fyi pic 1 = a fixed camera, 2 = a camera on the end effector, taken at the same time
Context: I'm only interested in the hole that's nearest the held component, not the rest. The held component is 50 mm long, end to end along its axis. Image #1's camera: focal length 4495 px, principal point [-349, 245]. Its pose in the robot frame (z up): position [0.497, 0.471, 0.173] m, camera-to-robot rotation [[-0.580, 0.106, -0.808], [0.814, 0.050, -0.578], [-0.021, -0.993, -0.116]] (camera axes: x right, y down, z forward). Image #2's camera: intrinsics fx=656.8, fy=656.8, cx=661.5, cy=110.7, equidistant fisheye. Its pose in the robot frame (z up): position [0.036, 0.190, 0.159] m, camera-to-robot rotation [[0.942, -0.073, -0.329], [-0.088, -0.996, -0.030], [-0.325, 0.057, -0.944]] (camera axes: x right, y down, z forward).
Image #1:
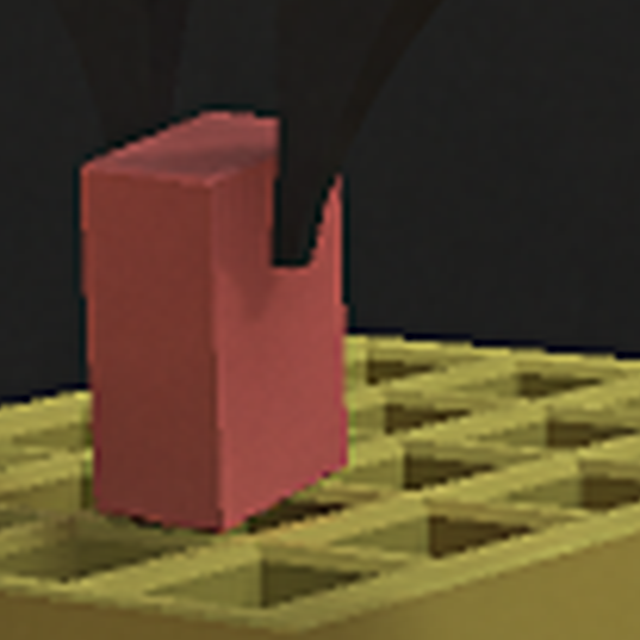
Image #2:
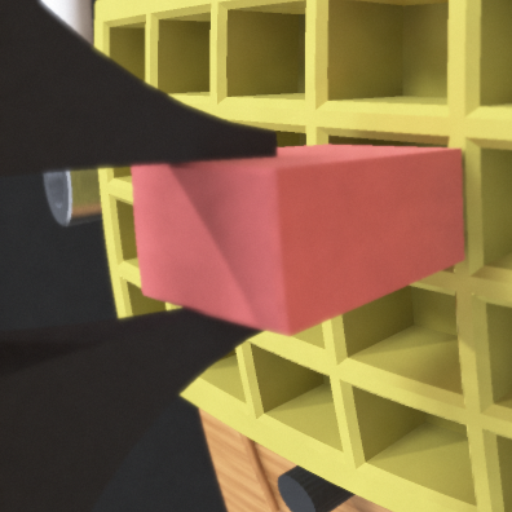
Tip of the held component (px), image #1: [223, 491]
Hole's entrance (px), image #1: [247, 505]
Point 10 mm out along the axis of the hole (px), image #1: [246, 435]
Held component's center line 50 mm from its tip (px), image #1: [209, 145]
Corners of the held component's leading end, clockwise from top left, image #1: [103, 512], [224, 450], [340, 470], [221, 534]
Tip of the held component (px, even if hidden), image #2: [392, 199]
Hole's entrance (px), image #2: [378, 195]
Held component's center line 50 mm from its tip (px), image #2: [196, 240]
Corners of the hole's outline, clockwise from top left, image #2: [321, 135], [441, 146], [446, 262], [327, 237]
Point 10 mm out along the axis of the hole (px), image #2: [344, 204]
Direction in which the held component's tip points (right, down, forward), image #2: [0.19, 0.00, 0.98]
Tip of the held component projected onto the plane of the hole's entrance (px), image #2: [402, 196]
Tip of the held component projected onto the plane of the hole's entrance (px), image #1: [223, 512]

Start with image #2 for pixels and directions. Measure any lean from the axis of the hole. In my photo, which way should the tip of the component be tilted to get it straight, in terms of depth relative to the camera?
Toward the camera

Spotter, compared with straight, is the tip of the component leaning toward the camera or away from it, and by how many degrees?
Away from the camera, 9°

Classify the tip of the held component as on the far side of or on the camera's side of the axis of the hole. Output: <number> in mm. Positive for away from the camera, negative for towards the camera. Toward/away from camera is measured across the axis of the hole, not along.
-6.5

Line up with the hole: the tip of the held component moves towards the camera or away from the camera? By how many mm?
Away, 6.5 mm

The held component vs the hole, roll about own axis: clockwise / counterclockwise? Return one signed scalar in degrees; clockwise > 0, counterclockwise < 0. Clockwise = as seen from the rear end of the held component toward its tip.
-2

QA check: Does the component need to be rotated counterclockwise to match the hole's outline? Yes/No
No

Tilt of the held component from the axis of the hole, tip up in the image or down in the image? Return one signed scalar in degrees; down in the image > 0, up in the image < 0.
1
